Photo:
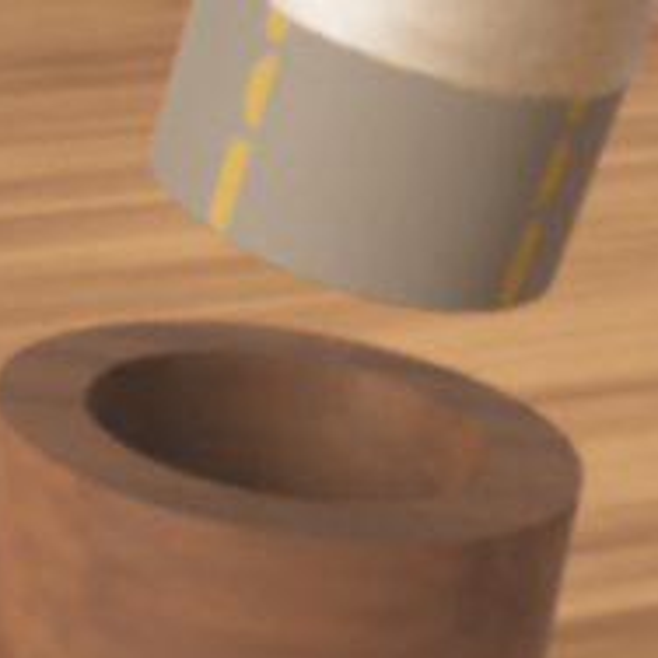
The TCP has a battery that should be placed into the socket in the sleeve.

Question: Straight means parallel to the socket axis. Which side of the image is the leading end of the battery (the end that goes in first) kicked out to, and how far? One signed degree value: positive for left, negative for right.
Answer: 8.5°
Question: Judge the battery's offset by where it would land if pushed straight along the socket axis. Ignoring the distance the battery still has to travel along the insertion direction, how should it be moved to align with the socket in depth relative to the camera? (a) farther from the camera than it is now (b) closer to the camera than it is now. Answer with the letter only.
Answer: a
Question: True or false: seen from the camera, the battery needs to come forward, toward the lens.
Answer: False
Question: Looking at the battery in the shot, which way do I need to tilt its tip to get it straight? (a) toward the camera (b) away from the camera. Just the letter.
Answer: a
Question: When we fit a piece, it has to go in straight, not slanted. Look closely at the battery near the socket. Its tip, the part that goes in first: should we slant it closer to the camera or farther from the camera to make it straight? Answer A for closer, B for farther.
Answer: A
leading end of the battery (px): (352, 213)
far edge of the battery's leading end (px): (366, 141)
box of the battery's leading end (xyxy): [149, 117, 553, 317]
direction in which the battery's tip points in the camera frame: [-0.28, 0.79, 0.54]
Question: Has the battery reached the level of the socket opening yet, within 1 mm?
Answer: no
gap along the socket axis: 16 mm
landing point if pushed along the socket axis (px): (311, 462)
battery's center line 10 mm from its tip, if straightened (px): (379, 51)
